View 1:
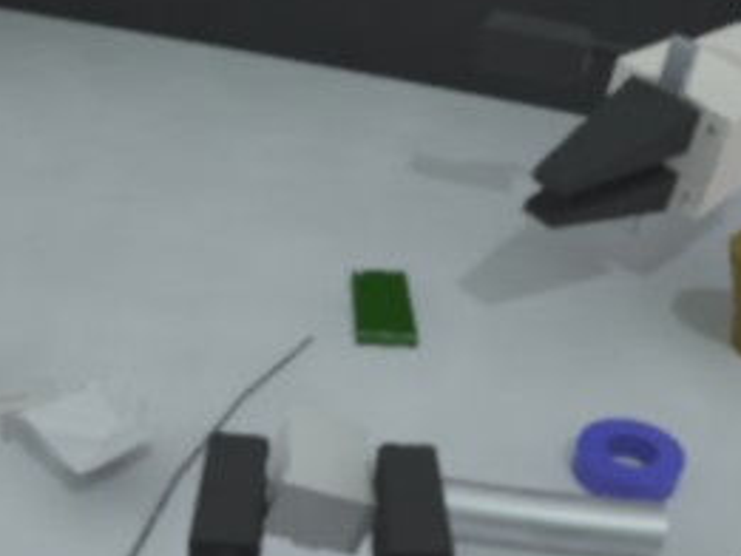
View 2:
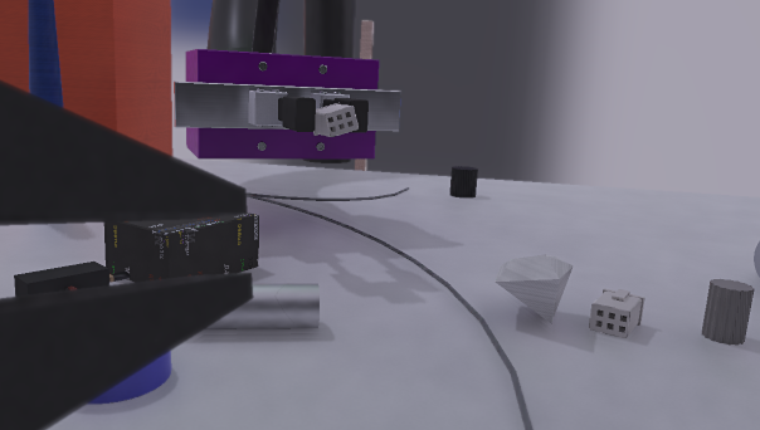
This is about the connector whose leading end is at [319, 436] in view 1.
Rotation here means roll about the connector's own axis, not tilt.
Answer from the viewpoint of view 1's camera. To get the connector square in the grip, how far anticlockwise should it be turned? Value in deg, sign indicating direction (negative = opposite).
17
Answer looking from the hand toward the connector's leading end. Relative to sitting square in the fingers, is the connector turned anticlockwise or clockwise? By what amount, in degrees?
Clockwise, 17°
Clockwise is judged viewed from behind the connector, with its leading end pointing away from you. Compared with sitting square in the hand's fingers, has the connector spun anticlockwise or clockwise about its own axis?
Clockwise
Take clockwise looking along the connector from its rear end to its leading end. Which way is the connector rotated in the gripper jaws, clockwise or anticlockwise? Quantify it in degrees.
Clockwise, 17°
